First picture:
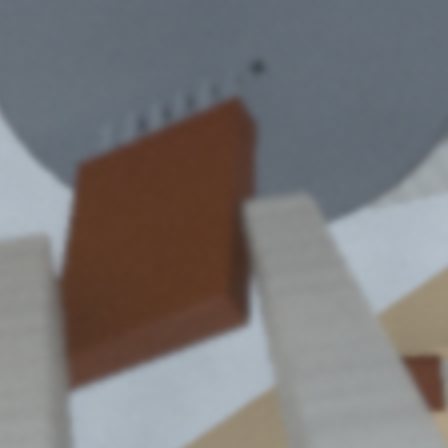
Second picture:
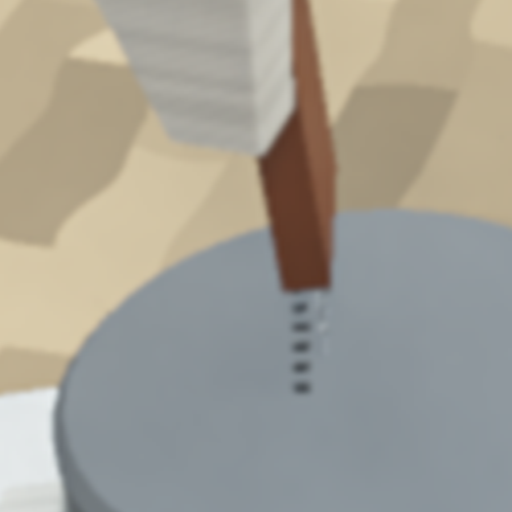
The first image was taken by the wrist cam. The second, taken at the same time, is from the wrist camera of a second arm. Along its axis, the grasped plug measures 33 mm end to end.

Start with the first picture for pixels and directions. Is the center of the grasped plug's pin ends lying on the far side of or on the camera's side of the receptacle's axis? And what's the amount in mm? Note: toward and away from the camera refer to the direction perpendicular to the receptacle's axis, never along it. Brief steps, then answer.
The first picture: tip at (170, 99), receptacle at (197, 97)
The second picture: tip at (324, 302), receptacle at (300, 335)
Let g be the gap along the axis, d the offset away from the first picture's camera, and s the offset to the right in the first picture
s ≈ -2.4 mm
In the first picture it looks 0.4 mm out along the axis: 0.55 g + 0.84 d + 0.01 s = 0.4
In the second picture it looks 2.3 mm out along the axis: 0.81 g + 0.4 d - 0.43 s = 2.3
Solving: g = 1.9 mm, d = -0.8 mm
Answer: camera's side, 0.8 mm

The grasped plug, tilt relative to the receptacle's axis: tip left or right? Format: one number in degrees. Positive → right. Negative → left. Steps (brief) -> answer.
Tip at (170, 99)
30 mm back along its center line: (148, 317)
If it were straight, that would be at (140, 308)
The difference has a component of 9.4 px right
At about 12.86 px/mm, that's 9.4 / 12.86 = 0.7 mm
Its back end leans asin(0.7 / 30) = 1° that way, so its tip points left
Answer: -1

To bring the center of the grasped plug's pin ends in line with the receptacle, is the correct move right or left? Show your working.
Tip at (170, 99), receptacle at (197, 97)
Gap along the axis ≈ 1.9 mm
Pushed straight in, it lands at (172, 88)
Its miss has a component of 26.4 px left
Scale that way ≈ 10.92 px/mm
Offset = 26.4 / 10.92 = 2.4 mm
Answer: right

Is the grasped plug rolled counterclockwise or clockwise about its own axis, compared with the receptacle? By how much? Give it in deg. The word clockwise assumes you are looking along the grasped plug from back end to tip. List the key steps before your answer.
Across its tip, its midline runs from (107, 126) to (236, 70)
Matched to the receptacle, that would run from (109, 129) to (234, 67)
So it's rolled about 3° clockwise
Answer: clockwise, 3°

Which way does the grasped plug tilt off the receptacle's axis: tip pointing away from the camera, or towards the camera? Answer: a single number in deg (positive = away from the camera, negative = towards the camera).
-2

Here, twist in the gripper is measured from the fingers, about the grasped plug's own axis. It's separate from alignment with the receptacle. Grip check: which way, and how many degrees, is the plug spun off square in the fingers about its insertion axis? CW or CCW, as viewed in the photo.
CCW 23°

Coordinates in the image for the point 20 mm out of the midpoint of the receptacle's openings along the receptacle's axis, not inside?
(181, 228)

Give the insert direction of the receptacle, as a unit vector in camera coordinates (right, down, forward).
[0.13, -0.56, 0.82]

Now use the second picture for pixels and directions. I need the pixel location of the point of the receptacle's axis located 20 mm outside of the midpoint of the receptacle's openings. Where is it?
(267, 107)

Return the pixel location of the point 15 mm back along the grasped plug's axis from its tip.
(294, 133)

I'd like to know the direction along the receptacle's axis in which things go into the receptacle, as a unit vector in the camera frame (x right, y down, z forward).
[0.12, 0.78, 0.61]

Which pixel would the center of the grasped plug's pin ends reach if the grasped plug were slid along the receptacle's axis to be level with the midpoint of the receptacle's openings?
(327, 322)

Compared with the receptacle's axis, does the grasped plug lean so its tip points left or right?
right

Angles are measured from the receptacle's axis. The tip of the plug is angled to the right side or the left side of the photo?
It is angled to the right side.
